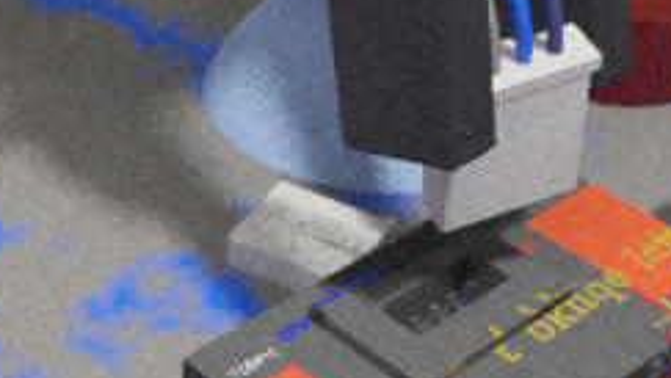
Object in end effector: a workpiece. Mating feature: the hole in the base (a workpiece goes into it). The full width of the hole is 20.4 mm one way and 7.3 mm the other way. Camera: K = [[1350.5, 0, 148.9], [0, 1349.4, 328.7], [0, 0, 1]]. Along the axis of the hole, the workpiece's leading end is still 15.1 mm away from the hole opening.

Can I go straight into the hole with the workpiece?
Not yet. Tilt the workpiece's back end 7° to the right and 12° away from the viewer, pivoting on its leading end. Turn it 24° anticlockwise, as seen from its back end. Shift the workpiece 3.7 mm to the left and 4.2 mm toward the viewer. Then slide it straight in.
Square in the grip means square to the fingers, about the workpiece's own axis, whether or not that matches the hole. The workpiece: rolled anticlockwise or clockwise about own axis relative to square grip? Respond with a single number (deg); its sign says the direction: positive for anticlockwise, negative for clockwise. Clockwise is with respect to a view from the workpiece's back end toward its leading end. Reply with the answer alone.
-24
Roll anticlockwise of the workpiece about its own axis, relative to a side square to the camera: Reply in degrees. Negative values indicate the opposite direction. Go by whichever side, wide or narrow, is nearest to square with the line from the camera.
30
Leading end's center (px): x=498, y=195
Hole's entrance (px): x=445, y=292
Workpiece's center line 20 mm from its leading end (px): x=506, y=82
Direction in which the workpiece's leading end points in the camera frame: [0.14, 0.63, 0.76]
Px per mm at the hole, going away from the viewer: 4.4
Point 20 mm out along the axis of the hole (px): x=473, y=177
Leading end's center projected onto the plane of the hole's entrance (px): x=475, y=281
